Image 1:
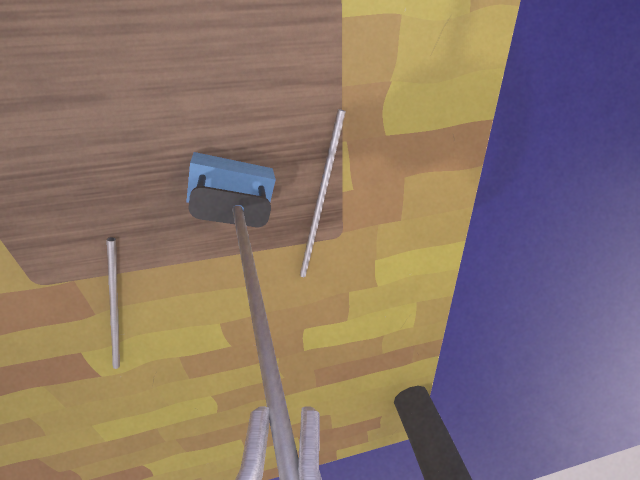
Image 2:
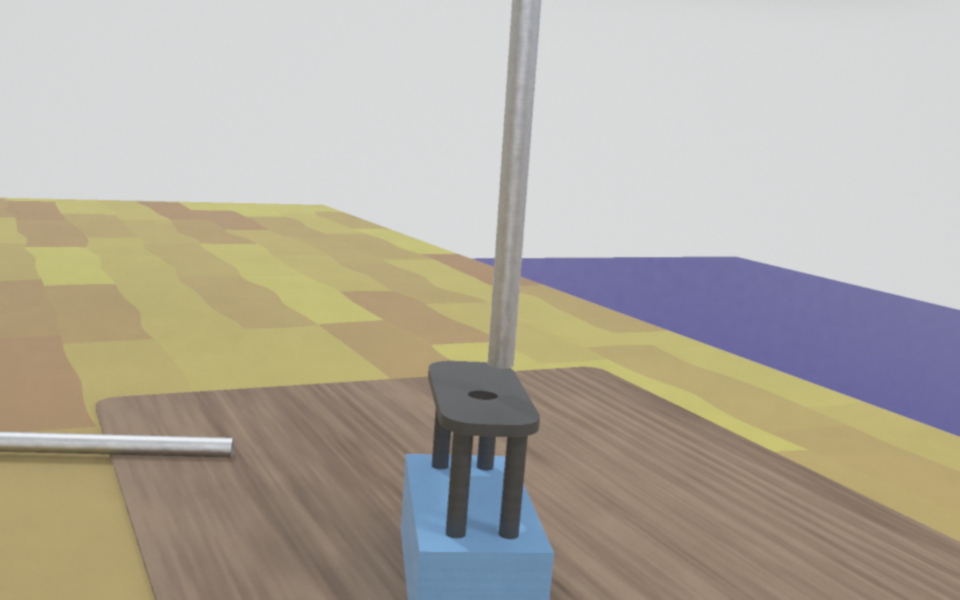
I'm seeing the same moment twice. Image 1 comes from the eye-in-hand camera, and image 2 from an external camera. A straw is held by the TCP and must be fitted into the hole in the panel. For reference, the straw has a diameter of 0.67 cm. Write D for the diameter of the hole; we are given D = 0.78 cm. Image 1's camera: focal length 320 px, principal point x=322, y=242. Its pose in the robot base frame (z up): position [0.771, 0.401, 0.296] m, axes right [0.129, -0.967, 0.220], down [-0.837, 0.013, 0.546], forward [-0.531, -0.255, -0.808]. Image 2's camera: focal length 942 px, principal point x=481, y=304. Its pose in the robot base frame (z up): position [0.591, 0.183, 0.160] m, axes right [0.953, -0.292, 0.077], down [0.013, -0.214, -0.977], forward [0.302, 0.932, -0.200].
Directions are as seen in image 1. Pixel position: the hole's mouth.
x=238, y=209

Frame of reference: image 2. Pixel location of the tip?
x=500, y=363

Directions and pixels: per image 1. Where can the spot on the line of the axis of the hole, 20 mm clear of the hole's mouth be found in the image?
x=238, y=224

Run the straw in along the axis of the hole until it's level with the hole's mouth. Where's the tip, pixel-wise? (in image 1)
x=237, y=204

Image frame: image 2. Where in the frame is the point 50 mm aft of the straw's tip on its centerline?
x=514, y=168

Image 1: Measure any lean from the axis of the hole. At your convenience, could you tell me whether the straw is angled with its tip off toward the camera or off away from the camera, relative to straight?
Toward

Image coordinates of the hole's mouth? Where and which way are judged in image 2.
x=482, y=395

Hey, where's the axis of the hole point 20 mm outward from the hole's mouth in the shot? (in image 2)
x=488, y=318

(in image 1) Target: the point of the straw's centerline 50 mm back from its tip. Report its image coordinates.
x=246, y=255

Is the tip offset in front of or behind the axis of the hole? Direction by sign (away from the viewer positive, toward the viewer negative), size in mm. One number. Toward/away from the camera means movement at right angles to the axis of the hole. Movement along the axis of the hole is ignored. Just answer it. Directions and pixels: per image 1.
-4

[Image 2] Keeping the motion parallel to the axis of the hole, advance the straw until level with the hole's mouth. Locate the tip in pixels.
x=498, y=394

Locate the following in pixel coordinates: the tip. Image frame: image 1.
x=237, y=209

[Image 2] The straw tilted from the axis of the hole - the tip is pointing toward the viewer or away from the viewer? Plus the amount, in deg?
Away, 6 degrees

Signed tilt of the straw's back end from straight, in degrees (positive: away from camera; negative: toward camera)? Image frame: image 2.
-6°
